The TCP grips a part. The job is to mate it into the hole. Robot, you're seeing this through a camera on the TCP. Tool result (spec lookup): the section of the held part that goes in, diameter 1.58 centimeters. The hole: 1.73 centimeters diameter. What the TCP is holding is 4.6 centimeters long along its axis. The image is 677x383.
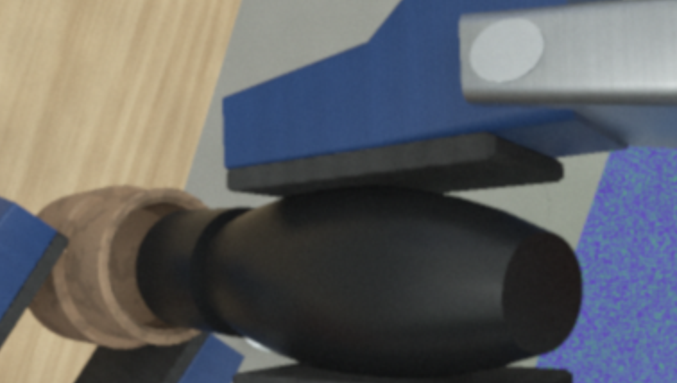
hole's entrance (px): (168, 265)
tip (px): (182, 268)
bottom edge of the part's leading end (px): (181, 323)
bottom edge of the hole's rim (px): (169, 330)
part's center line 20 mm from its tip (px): (293, 275)
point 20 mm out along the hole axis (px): (276, 264)
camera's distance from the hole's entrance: 10.2 cm
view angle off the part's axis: 36°
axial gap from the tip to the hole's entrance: 1 mm
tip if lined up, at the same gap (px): (171, 265)
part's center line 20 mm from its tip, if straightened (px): (293, 267)
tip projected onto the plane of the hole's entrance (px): (180, 268)
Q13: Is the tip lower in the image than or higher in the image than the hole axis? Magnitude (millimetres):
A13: 0 mm
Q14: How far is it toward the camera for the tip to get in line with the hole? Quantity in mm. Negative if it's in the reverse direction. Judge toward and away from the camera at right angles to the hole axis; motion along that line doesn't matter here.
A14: 2
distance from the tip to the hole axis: 2 mm
